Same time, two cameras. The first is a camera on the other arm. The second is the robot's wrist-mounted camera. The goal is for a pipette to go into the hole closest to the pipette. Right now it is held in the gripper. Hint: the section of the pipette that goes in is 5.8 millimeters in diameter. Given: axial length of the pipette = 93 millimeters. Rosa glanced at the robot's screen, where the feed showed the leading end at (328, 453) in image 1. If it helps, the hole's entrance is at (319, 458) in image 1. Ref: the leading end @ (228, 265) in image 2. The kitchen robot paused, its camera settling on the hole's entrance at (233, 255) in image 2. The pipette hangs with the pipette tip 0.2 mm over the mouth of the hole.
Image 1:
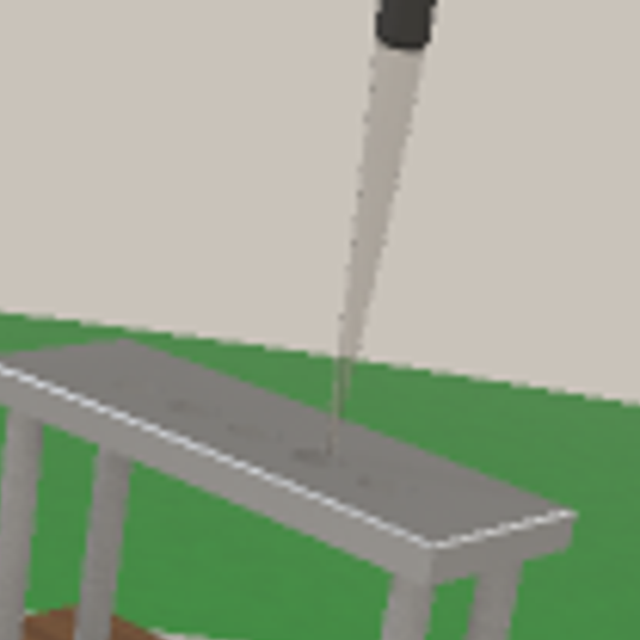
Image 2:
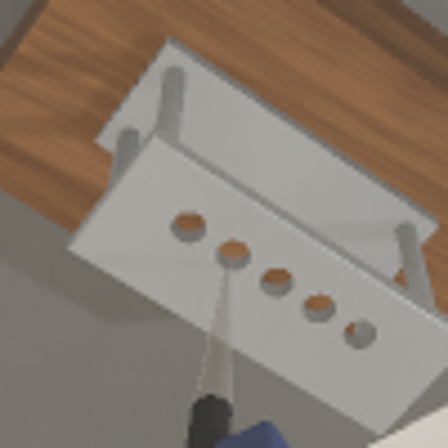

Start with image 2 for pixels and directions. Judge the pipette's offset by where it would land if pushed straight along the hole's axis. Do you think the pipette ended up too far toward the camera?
No

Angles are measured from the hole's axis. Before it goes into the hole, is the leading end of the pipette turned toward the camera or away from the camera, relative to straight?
away

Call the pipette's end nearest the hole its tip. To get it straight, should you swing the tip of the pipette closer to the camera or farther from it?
closer

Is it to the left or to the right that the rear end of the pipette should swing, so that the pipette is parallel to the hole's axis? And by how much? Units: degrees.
Right, 2°

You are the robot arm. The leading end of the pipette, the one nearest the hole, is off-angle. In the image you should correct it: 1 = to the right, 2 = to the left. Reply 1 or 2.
2

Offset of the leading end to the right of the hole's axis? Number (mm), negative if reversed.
-0.8
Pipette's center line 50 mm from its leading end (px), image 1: (400, 42)
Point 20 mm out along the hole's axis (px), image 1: (343, 295)
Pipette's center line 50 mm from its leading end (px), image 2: (211, 410)
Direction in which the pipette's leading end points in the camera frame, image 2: [-0.01, -0.42, 0.91]
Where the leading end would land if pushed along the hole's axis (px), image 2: (228, 265)
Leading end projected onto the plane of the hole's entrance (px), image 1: (328, 454)
